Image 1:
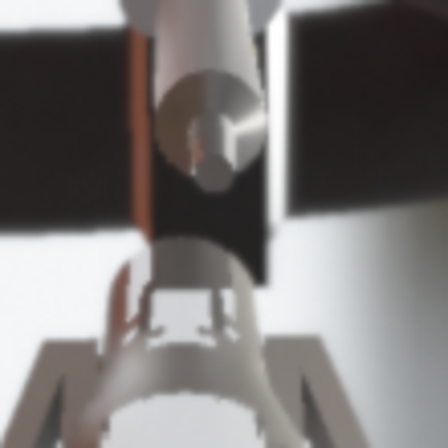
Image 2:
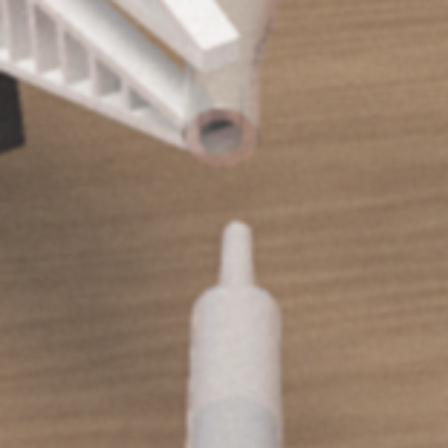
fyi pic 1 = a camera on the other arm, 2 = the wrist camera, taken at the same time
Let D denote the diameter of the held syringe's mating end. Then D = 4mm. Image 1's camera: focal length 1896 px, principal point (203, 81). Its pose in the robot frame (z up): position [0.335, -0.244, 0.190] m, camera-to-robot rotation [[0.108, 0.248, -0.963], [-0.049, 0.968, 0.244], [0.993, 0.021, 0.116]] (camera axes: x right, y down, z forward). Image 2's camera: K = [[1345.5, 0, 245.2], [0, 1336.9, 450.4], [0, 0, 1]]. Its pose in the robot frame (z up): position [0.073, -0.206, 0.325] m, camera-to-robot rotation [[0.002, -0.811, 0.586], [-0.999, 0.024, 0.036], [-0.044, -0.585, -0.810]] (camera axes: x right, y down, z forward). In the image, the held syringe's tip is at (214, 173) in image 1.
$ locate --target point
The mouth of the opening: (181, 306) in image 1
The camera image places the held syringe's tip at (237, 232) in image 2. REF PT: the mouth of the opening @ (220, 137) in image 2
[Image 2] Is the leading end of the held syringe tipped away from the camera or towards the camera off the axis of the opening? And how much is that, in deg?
0 degrees
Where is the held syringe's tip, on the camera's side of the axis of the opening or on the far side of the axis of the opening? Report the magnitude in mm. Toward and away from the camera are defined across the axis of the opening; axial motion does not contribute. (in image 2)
2.9 mm to the camera's side
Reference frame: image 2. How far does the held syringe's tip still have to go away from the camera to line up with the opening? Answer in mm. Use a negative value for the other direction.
2.9
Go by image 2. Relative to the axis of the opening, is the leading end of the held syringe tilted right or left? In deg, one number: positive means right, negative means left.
0
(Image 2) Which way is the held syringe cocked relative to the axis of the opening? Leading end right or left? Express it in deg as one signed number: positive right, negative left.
0
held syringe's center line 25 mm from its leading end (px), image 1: (208, 95)
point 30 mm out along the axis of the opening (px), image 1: (179, 178)
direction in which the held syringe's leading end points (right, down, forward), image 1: [0.02, 0.25, -0.97]
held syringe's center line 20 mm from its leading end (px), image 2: (235, 347)
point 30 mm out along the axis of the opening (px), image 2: (216, 286)
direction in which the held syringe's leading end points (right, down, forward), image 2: [0.01, -0.75, 0.66]
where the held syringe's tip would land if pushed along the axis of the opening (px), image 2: (239, 120)
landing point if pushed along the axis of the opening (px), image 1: (221, 272)
